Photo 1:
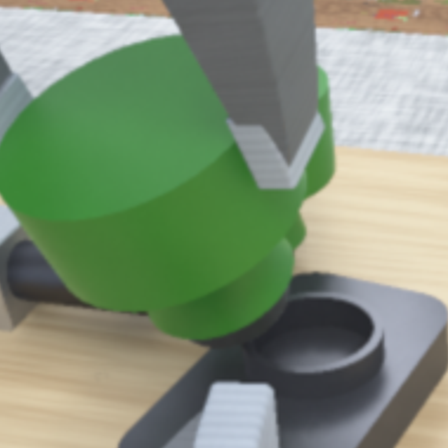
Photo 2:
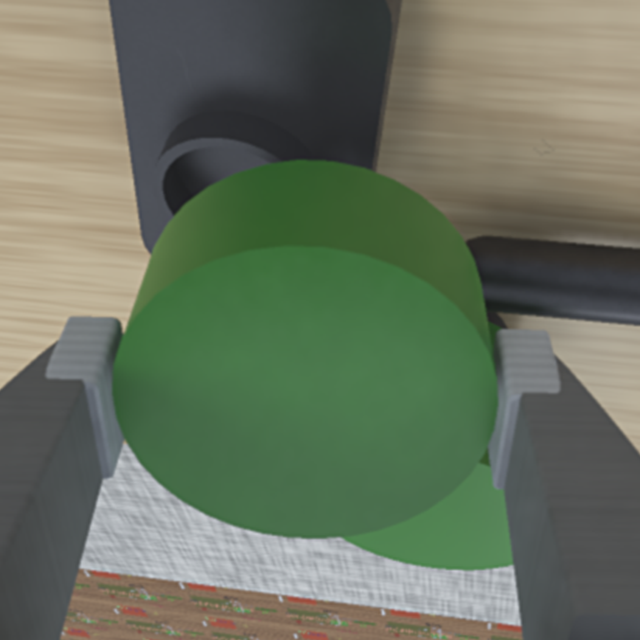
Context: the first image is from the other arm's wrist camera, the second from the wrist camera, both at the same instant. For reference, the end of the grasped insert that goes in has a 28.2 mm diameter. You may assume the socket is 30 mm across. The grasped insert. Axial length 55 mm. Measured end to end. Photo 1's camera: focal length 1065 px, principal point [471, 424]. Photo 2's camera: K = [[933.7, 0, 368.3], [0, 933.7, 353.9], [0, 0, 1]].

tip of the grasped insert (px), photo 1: [235, 306]
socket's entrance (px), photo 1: [312, 330]
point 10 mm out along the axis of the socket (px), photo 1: [308, 294]
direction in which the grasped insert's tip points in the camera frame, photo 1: [0.22, 0.59, 0.77]
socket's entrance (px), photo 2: [234, 204]
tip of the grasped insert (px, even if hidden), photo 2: [321, 225]
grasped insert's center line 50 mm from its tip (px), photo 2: [307, 388]
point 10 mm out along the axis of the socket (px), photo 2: [221, 239]
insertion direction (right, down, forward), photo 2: [0.17, -0.80, 0.58]
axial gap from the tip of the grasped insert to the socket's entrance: 4.4 mm
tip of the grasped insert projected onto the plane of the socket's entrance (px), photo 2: [325, 210]
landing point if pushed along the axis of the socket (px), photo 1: [237, 321]
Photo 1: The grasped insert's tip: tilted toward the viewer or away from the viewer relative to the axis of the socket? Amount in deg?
away, 10°
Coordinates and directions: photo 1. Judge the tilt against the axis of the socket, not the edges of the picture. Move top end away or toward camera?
away
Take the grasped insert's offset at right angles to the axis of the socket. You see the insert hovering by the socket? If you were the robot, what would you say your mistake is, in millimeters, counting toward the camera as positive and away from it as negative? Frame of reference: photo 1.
-7.6 mm
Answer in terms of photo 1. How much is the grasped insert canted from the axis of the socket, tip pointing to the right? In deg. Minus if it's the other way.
16
